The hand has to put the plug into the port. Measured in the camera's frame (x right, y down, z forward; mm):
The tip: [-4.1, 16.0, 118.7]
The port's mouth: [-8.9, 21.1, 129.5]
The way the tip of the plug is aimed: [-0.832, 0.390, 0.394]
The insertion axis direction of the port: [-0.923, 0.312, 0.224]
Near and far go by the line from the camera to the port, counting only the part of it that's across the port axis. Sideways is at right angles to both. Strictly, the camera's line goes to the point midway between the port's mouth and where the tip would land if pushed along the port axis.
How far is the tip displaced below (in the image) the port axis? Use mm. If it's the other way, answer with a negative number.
-2.2
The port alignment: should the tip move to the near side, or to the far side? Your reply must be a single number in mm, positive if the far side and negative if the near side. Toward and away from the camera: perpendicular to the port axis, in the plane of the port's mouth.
9.6
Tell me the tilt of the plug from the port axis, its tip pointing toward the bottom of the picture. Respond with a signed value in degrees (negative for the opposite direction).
5
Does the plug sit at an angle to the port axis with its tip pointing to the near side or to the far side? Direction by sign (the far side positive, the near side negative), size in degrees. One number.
11
